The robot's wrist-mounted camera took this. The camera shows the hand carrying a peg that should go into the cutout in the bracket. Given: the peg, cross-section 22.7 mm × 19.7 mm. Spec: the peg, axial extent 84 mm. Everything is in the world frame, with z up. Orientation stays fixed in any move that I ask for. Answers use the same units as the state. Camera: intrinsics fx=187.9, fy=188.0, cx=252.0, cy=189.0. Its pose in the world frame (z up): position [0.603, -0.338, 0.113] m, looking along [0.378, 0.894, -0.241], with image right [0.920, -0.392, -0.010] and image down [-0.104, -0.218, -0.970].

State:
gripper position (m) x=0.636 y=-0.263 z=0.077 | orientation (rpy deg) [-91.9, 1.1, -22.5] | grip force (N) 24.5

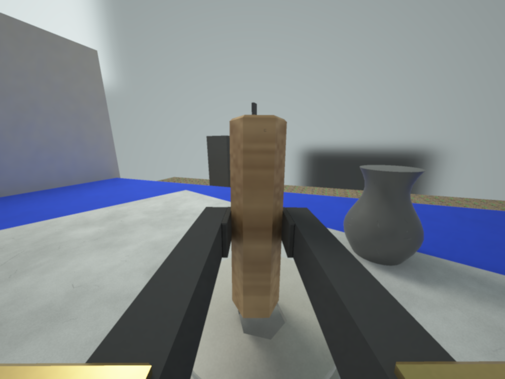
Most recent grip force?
24.5 N
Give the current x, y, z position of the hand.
x=0.636 y=-0.263 z=0.077
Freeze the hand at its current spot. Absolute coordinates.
x=0.636 y=-0.263 z=0.077
